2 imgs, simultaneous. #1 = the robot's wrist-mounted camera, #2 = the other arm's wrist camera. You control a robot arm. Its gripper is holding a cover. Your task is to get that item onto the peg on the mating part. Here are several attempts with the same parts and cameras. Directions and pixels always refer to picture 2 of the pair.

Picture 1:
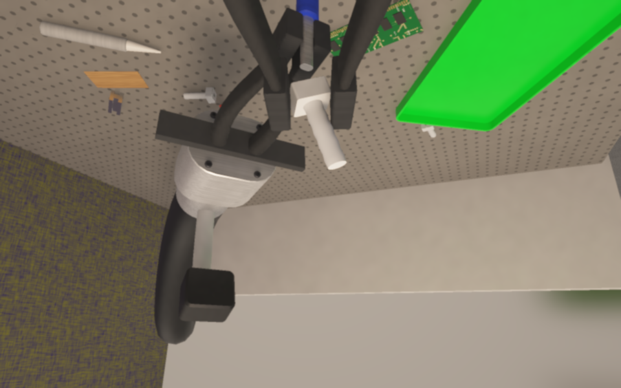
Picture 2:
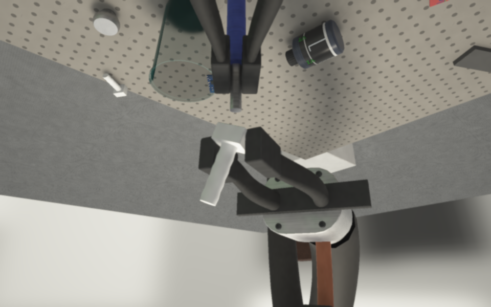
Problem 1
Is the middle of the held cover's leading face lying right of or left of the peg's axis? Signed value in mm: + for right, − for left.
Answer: 0.0

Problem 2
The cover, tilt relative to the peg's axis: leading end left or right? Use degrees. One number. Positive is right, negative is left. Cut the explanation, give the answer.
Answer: 19.7

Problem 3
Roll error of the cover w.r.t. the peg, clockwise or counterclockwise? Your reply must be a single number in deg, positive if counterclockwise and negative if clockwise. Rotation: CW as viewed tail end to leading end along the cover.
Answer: 19.0
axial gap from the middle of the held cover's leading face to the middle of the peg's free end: 11.4 mm

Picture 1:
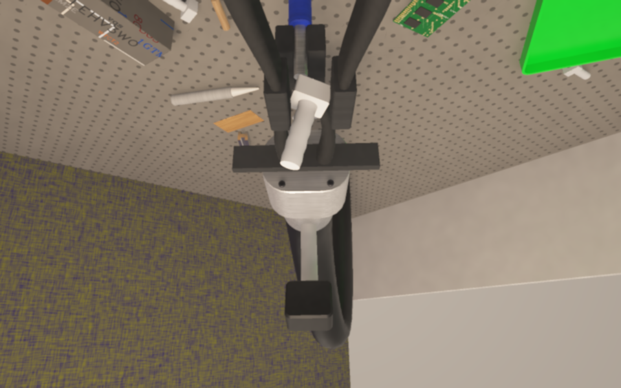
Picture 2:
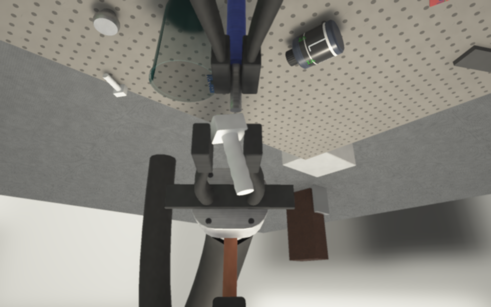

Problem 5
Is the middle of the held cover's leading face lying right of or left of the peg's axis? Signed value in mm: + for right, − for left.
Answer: -5.2

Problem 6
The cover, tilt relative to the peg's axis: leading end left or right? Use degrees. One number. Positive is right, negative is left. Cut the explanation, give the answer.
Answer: -15.0

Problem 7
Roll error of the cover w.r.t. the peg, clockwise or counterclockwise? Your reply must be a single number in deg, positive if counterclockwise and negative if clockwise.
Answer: -15.6
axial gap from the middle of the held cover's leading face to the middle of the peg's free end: 6.3 mm

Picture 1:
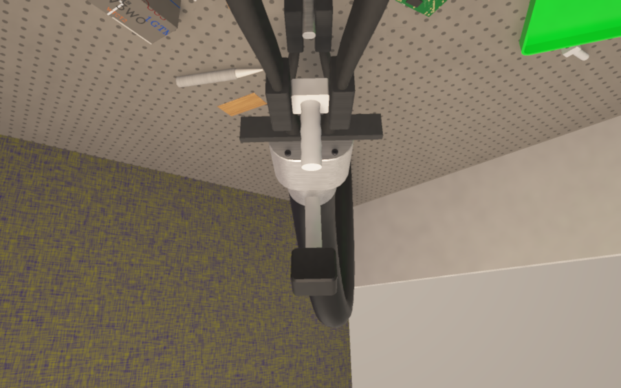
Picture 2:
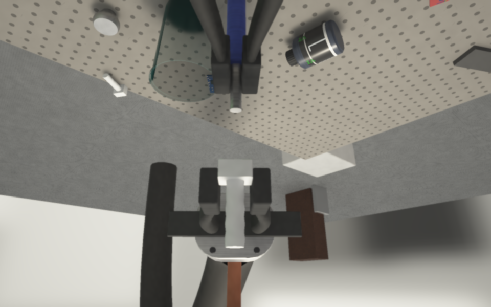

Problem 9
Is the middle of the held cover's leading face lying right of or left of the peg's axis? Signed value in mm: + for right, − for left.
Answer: 0.0

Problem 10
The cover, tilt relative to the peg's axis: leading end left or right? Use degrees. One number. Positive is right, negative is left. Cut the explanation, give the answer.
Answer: 0.0

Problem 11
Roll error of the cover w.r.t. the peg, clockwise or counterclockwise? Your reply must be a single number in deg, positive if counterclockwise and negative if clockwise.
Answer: 0.0
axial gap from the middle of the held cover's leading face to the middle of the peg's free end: 29.0 mm

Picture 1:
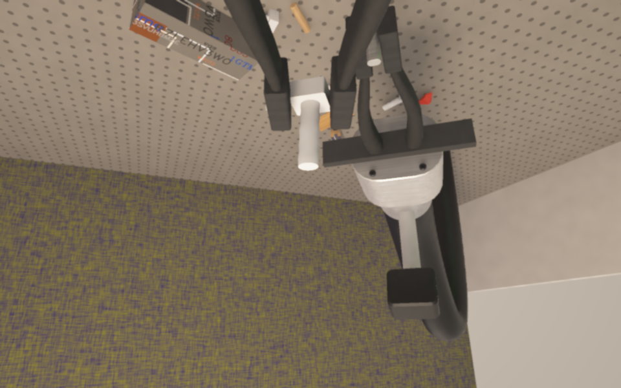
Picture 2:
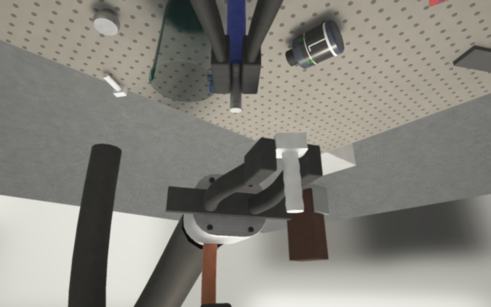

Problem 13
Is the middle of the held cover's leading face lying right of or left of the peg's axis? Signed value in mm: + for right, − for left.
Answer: 26.5

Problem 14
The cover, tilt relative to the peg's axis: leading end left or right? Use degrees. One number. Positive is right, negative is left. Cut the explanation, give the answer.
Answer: -1.6

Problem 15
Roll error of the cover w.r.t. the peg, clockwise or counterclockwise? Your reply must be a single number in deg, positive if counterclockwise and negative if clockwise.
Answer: -1.8
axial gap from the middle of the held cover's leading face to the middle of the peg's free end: 12.1 mm

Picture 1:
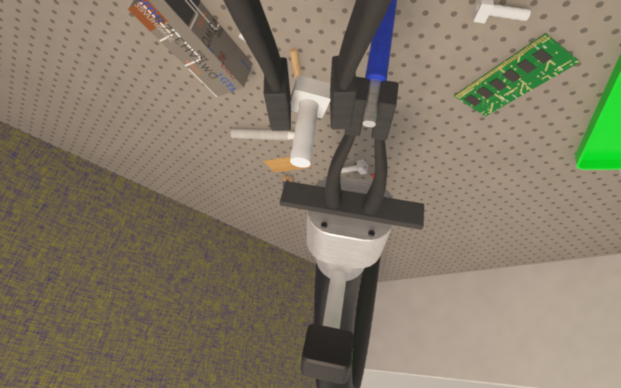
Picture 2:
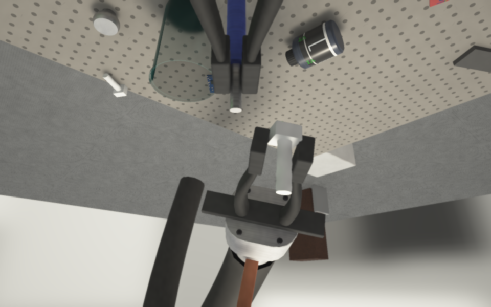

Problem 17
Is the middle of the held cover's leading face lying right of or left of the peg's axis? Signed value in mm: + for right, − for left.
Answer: 26.0

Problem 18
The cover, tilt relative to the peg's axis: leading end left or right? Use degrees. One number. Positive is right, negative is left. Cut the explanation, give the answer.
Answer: 4.1

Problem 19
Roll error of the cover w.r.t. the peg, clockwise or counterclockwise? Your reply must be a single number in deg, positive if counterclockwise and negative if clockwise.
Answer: -14.6
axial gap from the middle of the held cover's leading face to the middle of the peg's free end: 0.9 mm
